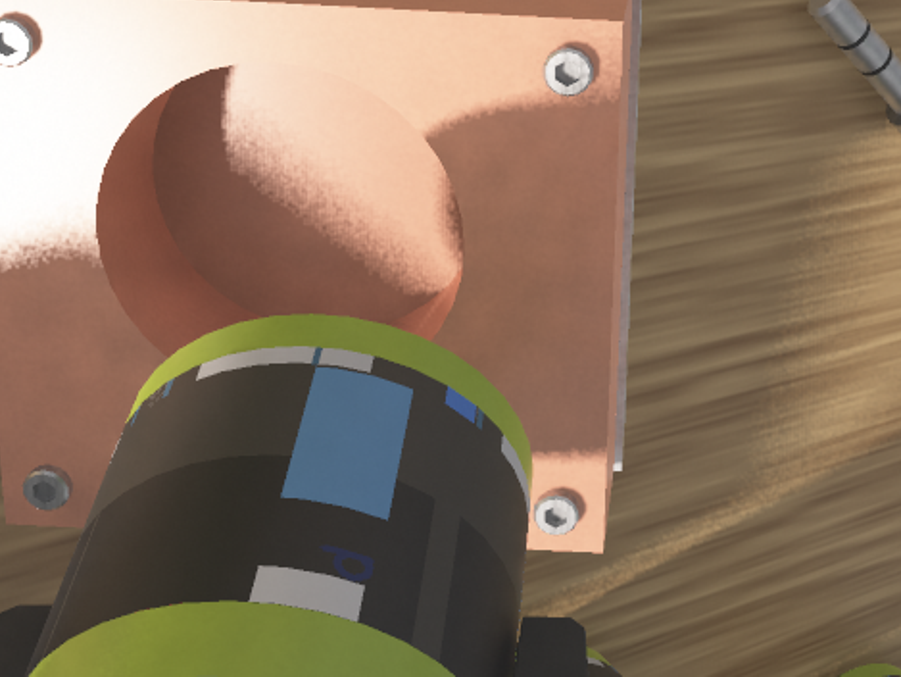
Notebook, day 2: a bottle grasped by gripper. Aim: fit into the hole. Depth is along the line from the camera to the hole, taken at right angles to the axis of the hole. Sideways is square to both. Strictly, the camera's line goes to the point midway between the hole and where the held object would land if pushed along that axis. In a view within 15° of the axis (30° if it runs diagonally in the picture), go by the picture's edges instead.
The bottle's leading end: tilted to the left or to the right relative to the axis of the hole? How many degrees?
9 degrees left

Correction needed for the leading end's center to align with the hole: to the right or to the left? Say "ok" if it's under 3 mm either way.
Left

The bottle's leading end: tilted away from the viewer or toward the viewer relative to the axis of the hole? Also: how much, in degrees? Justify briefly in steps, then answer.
If it were straight, the bottle would be seen about 33° from end-on
It's seen about 47° from end-on
Its tail end leans 47 - 33 = 14° away from the viewer, so its leading end points toward the viewer
Answer: 14 degrees toward

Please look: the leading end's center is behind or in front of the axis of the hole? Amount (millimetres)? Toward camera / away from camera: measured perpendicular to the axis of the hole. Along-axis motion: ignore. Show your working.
Leading end at (335, 451), hole at (280, 238)
Gap along the axis ≈ 22.2 mm
Pushed straight in, it lands at (382, 348)
Its miss has a component of 51.7 px away from the viewer
Scale that way ≈ 8.2 px/mm
Offset = 51.7 / 8.2 = 6.3 mm
Answer: 6.3 mm behind
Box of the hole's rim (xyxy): [96, 62, 462, 401]
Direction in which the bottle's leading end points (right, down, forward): [-0.02, -0.55, 0.83]
